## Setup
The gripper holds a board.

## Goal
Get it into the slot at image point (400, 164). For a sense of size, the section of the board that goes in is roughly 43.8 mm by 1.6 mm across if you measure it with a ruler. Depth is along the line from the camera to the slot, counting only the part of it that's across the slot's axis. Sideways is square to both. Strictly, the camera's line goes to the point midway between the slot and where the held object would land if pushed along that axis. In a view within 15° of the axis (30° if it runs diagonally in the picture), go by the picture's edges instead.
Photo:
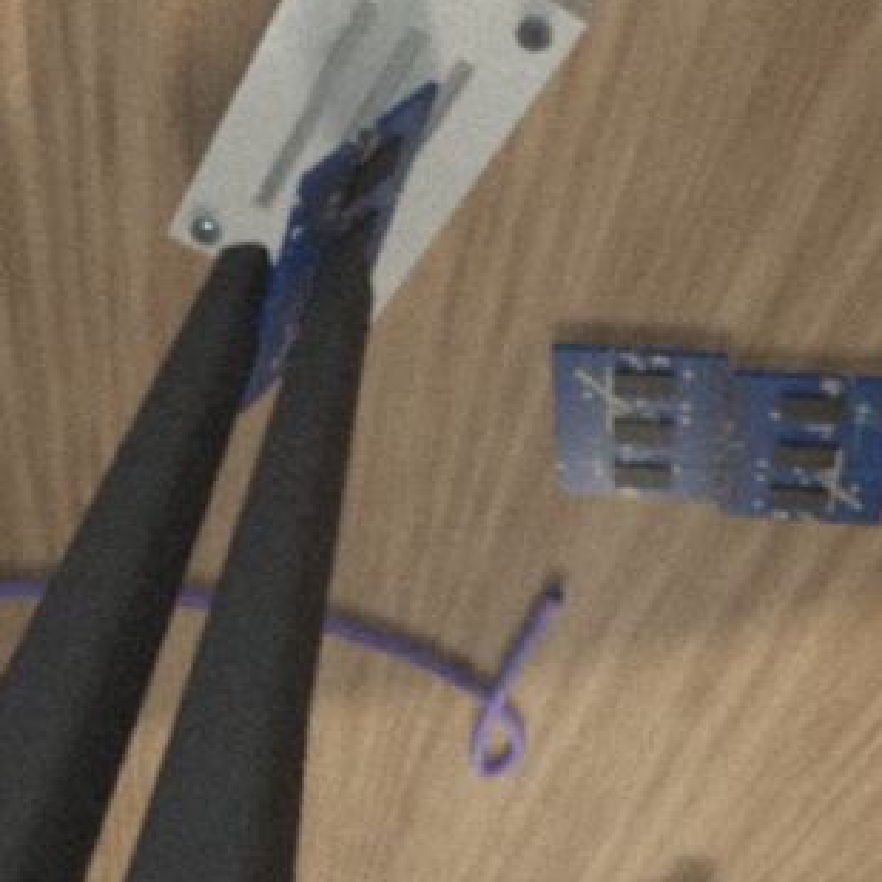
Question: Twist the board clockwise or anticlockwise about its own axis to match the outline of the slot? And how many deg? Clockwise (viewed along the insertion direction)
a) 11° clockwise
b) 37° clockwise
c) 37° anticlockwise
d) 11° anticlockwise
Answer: a
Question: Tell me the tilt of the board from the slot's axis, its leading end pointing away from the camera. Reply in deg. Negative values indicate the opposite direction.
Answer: 2
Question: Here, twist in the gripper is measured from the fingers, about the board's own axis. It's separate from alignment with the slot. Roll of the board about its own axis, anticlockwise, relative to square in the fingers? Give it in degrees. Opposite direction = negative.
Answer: -24
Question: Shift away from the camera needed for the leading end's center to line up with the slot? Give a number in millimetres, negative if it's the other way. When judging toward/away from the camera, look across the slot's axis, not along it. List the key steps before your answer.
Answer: Leading end at (397, 192), slot at (400, 164)
Gap along the axis ≈ 1.5 mm
Pushed straight in, it lands at (399, 187)
Its miss has a component of 21.3 px further from the camera
Scale that way ≈ 4.86 px/mm
Offset = 21.3 / 4.86 = 4.4 mm
Final answer: -4.4
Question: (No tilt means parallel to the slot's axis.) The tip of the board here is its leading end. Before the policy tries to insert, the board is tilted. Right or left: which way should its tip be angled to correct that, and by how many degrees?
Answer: Left, 16 degrees
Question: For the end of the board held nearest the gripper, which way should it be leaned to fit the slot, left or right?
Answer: right
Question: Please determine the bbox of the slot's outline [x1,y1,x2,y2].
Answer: [338, 60, 473, 254]
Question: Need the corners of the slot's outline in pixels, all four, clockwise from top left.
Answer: (459, 60), (473, 68), (350, 254), (338, 247)
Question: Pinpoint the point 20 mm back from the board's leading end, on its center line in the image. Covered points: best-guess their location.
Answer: (328, 253)
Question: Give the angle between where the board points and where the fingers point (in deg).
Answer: 23
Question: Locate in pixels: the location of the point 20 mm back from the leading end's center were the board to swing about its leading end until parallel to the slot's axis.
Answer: (361, 274)
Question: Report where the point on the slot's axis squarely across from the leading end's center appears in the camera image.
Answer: (398, 170)
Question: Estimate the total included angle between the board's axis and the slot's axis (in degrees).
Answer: 16
